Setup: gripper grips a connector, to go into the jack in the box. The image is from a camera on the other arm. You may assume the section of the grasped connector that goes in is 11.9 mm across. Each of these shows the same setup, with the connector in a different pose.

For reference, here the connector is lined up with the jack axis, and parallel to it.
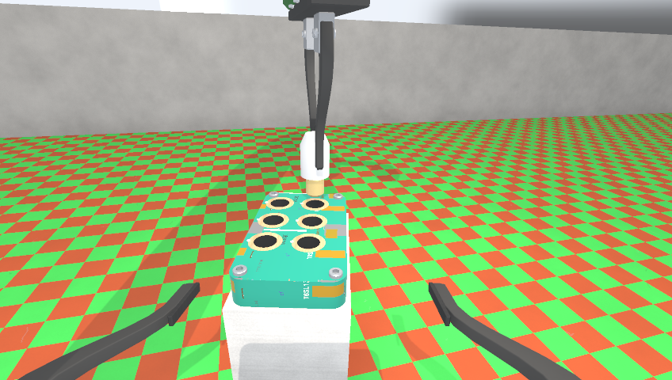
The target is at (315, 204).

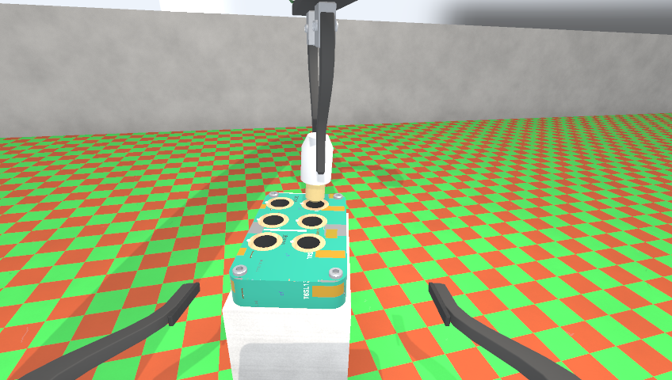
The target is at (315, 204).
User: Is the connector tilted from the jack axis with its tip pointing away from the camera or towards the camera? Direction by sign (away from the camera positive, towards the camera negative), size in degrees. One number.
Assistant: +2
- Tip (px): (314, 199)
